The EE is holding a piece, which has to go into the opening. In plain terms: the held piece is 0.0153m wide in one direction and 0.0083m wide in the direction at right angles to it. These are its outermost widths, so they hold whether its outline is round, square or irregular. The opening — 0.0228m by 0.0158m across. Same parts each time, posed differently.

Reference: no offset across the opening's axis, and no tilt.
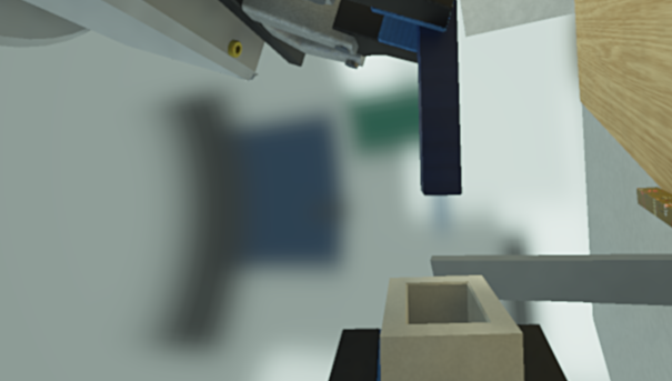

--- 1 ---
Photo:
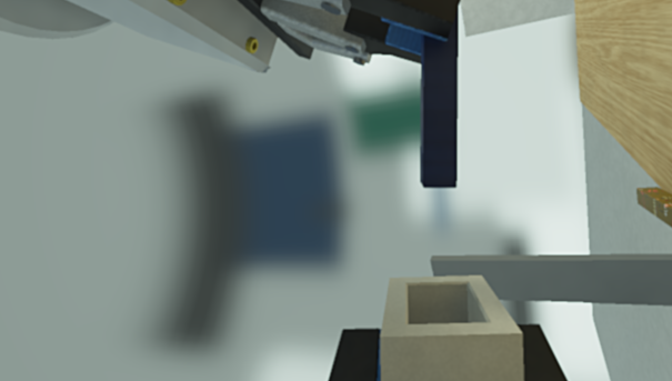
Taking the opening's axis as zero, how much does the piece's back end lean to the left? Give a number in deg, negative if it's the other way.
-2
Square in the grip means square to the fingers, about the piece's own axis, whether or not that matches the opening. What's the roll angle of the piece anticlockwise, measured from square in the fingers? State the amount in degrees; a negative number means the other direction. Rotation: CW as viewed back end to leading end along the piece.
0
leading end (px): [436, 185]
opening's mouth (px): [441, 299]
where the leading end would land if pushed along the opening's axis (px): [439, 285]

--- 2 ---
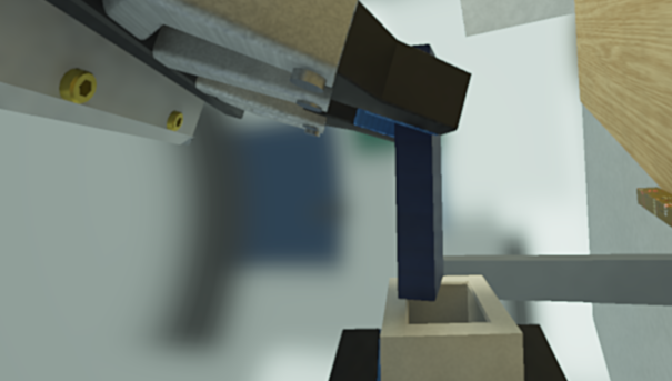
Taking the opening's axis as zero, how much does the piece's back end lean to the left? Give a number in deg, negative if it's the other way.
0
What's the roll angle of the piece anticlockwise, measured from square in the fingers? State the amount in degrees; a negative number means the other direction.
-28
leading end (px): [422, 287]
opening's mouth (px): [441, 299]
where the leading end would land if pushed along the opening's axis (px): [422, 296]

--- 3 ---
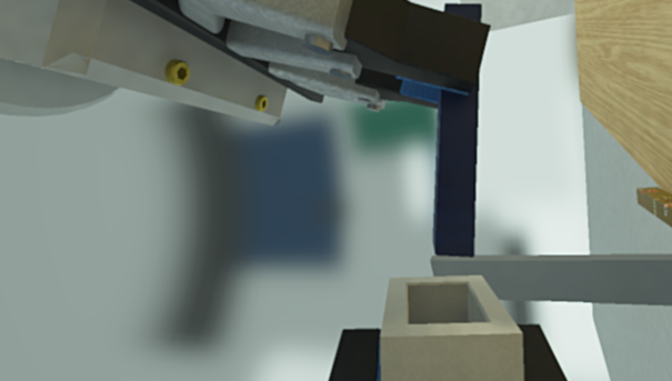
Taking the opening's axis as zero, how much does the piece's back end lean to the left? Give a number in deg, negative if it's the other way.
-4
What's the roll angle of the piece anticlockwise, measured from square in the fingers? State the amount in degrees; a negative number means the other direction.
0
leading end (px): [451, 249]
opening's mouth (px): [441, 299]
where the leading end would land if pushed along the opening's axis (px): [452, 299]

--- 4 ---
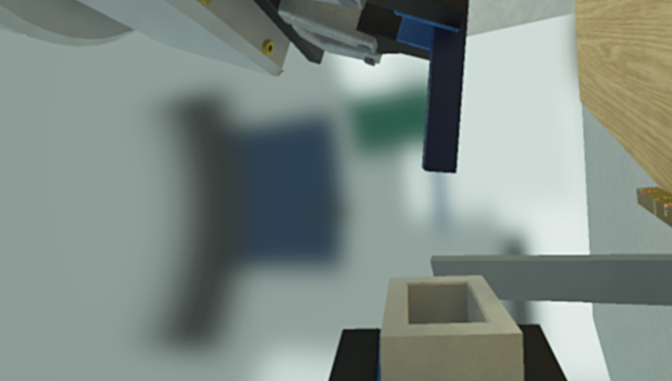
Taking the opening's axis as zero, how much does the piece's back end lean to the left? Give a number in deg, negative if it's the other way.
-5
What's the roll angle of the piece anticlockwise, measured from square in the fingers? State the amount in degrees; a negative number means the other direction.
0
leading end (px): [437, 171]
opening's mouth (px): [441, 299]
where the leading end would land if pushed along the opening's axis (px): [440, 280]

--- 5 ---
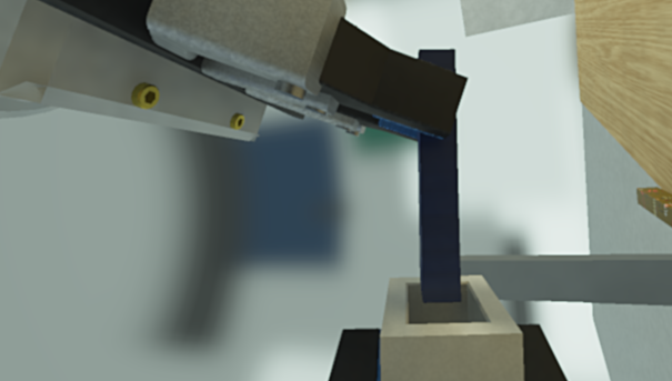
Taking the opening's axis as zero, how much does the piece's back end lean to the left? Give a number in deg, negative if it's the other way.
0
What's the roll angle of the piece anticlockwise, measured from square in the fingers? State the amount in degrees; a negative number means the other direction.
0
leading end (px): [438, 290]
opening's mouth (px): [441, 299]
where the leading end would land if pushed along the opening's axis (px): [438, 296]

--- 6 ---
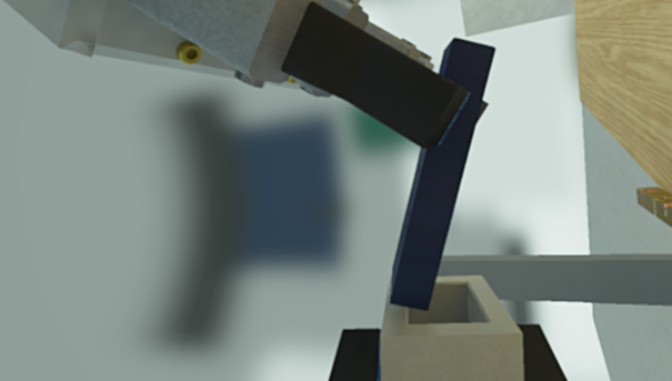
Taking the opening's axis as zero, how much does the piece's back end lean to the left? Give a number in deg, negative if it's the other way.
-14
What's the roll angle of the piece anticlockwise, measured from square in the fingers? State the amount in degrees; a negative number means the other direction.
22
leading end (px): [408, 288]
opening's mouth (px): [441, 299]
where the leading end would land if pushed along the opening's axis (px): [408, 299]

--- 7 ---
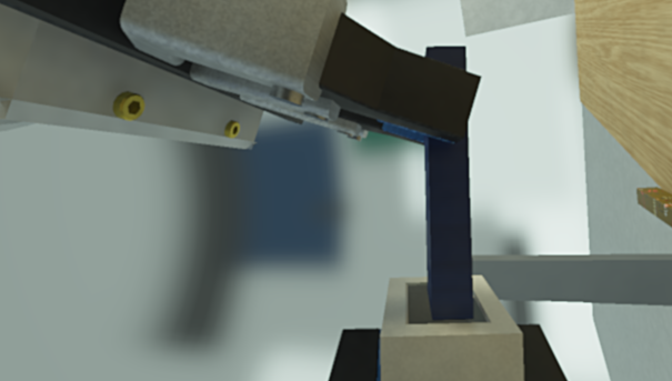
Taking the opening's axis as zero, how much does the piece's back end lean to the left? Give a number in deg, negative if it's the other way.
0
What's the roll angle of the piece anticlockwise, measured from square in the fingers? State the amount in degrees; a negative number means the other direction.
0
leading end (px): [448, 304]
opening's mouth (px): [441, 299]
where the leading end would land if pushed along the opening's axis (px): [448, 305]
